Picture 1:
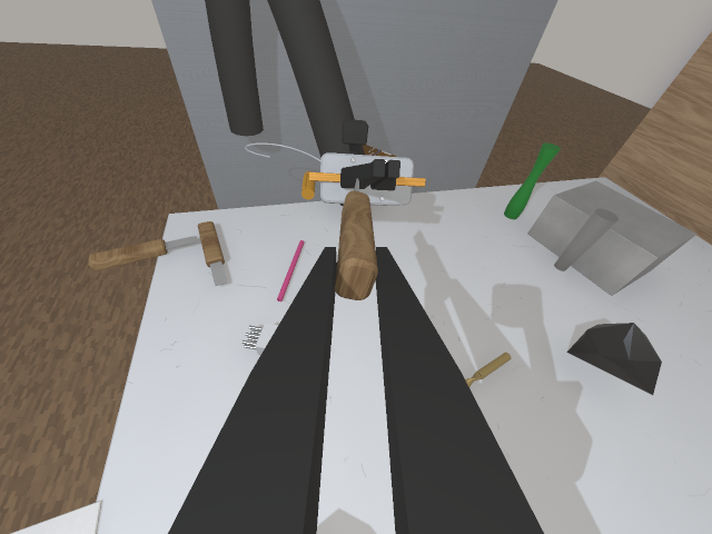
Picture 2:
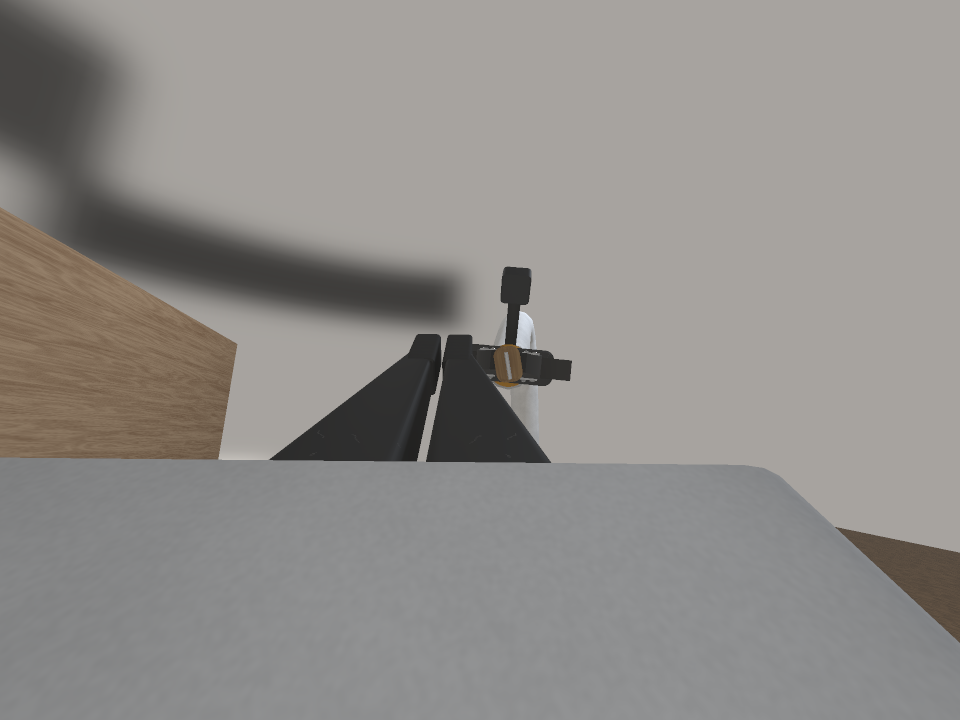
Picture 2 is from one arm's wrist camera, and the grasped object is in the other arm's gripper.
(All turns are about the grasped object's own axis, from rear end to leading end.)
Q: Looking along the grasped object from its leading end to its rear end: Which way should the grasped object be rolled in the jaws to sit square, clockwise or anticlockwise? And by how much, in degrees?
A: 15° clockwise

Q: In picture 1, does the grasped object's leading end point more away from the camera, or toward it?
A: away

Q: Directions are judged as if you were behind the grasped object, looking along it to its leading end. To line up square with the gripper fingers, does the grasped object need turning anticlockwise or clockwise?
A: anticlockwise

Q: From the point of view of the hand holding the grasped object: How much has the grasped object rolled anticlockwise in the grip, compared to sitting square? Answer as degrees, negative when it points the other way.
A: -15
